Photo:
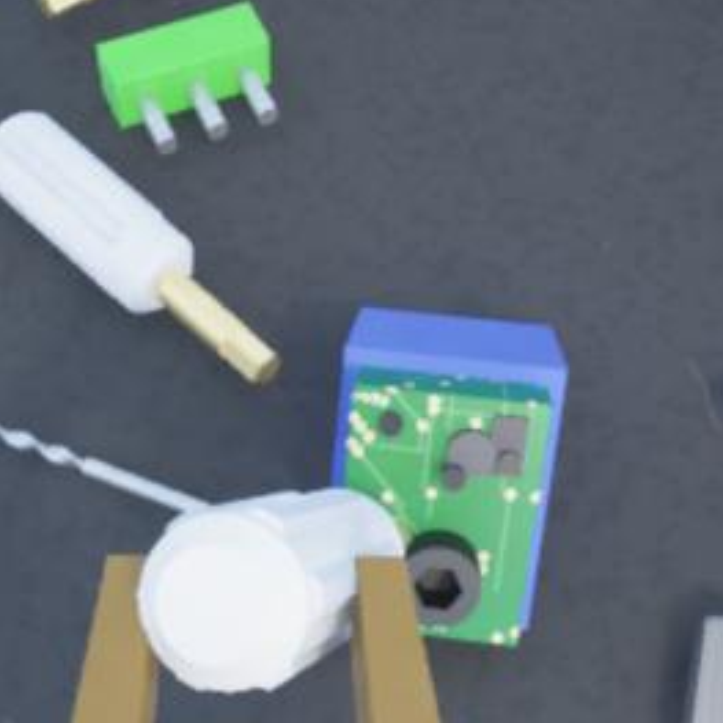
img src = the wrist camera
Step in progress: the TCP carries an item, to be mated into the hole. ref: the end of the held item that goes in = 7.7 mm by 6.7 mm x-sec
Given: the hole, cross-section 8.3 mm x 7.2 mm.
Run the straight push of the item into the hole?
No. Tilt the item's rear end 10.5° right and 12.3° farther from the camera, pivoting on its tip. Turn it 3.9° clockwise, as seen from its rear end. Shift the item 8.6 mm right and 8.9 mm farther from the camera. Then push it straight in.

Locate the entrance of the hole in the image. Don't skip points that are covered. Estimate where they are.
(438, 588)

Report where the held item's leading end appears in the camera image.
(388, 536)

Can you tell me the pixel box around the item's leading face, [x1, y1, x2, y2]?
[369, 518, 408, 555]

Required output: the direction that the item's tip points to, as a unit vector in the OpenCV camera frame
[0.30, -0.09, 0.95]

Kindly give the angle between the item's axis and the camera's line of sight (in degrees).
13.0

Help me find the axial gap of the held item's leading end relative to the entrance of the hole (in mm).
2.2

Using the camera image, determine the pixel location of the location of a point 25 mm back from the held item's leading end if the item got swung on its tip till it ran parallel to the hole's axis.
(380, 590)
